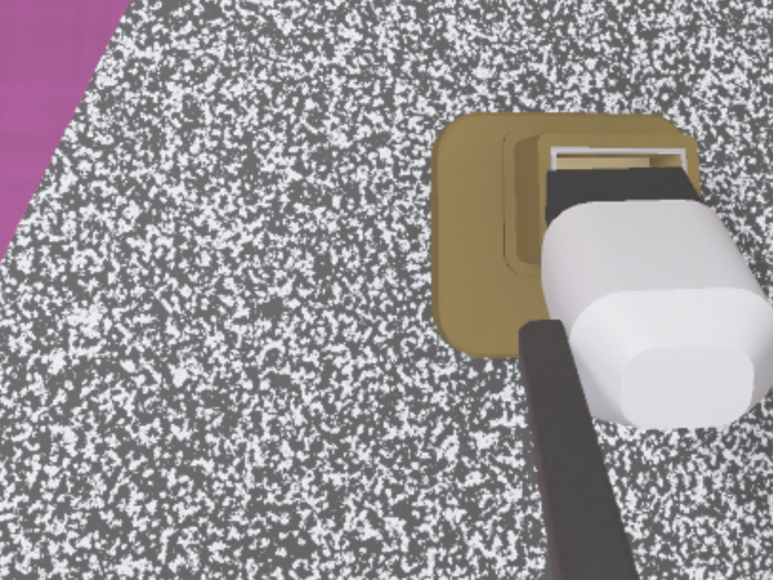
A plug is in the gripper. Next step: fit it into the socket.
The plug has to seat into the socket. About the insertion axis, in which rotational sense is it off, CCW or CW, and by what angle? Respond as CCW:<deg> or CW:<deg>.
CCW:3

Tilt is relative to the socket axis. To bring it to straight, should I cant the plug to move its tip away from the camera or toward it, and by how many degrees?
Tip toward the camera, 8°

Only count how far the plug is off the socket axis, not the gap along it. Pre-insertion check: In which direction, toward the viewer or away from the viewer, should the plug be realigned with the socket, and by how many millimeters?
Away from the viewer, 3.7 mm

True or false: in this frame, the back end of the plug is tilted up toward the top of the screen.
False

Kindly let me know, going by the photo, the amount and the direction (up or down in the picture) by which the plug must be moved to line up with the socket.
Up, 1.5 mm

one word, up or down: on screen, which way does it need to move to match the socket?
up
